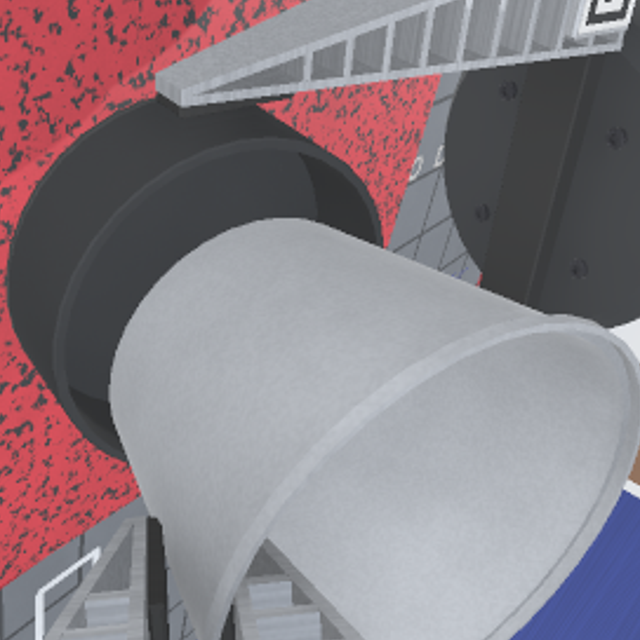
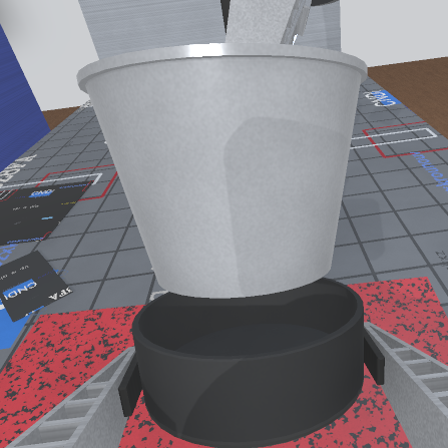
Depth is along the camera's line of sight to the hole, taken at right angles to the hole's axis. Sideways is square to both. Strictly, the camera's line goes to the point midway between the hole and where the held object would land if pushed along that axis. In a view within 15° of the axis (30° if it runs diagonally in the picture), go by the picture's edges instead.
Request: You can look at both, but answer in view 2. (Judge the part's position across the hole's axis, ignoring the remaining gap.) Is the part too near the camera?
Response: No
